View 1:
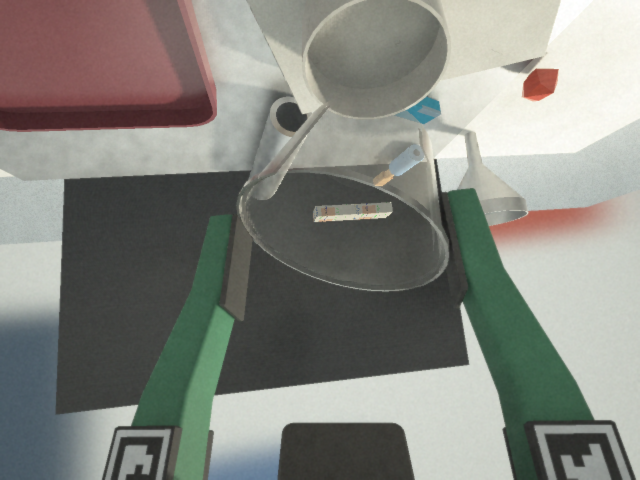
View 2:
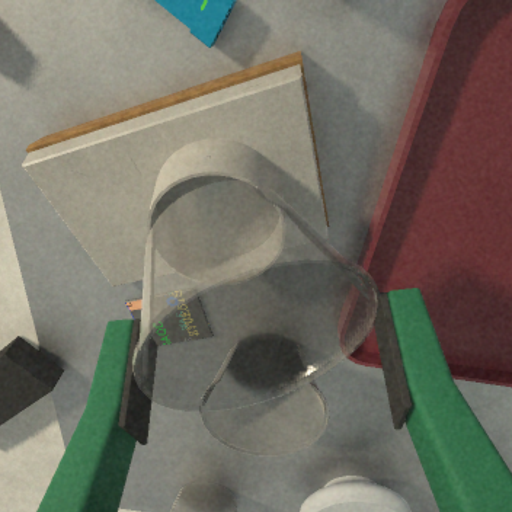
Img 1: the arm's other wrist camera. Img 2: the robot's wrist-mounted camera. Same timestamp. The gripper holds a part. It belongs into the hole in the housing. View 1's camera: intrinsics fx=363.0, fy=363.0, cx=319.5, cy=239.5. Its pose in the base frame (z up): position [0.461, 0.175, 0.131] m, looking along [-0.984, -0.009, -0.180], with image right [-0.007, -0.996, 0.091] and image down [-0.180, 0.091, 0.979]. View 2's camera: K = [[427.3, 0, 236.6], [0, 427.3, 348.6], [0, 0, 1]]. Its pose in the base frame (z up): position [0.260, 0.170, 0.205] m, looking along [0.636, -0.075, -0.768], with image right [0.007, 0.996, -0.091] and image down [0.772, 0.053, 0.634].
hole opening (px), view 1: [374, 68]
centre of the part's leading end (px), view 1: [365, 150]
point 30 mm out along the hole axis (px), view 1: [381, 129]
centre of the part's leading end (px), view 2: [221, 246]
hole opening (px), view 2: [216, 236]
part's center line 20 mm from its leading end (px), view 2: [237, 290]
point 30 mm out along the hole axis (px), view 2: [212, 288]
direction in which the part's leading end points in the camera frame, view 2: [-0.28, -0.82, 0.50]
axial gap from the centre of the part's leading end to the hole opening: 26.4 mm
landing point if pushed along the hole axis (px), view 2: [224, 200]
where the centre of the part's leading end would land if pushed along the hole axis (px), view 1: [361, 100]
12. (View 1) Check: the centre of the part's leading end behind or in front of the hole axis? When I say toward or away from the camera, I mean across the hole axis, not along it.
behind
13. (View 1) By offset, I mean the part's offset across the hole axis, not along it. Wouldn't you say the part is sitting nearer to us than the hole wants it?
No
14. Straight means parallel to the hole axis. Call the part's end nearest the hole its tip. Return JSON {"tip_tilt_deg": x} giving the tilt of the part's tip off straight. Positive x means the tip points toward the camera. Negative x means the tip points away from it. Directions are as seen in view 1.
{"tip_tilt_deg": -9}
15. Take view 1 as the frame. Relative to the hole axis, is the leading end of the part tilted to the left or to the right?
right
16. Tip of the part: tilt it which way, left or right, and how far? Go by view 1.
16° to the left
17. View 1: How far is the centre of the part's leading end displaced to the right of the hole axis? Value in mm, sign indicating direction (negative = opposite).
-6.6
